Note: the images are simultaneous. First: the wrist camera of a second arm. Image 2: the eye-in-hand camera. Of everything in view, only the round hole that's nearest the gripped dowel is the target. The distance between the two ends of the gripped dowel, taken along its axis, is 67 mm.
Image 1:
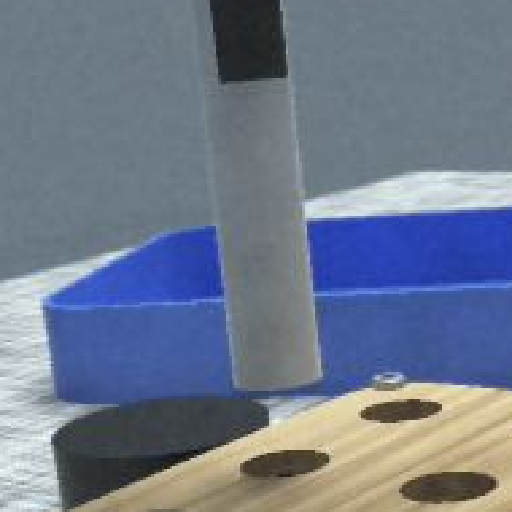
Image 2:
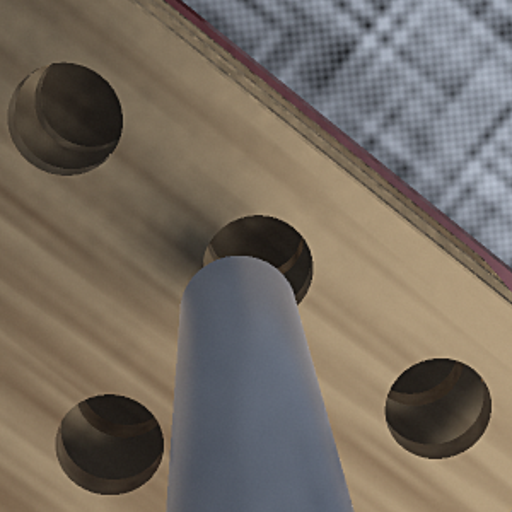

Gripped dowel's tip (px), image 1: [278, 380]
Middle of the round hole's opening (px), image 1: [285, 463]
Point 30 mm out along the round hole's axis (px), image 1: [264, 283]
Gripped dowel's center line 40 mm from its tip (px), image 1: [250, 126]
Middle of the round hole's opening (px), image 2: [257, 269]
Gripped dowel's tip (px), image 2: [238, 312]
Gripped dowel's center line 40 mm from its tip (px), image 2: [257, 496]
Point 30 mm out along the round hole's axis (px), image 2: [263, 360]
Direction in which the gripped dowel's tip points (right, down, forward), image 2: [-0.07, -0.16, 0.98]
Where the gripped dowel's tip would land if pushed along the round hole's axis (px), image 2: [238, 273]
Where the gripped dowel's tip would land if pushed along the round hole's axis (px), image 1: [288, 467]
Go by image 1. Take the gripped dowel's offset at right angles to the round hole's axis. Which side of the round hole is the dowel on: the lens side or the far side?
the lens side
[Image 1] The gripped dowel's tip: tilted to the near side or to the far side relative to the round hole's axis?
Near side
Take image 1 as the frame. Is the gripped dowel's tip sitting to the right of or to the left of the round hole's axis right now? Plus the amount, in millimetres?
0 mm
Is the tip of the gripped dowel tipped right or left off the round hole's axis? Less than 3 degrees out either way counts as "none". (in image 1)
none
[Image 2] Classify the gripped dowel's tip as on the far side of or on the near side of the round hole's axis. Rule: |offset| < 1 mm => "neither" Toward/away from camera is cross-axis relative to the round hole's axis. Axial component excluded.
neither
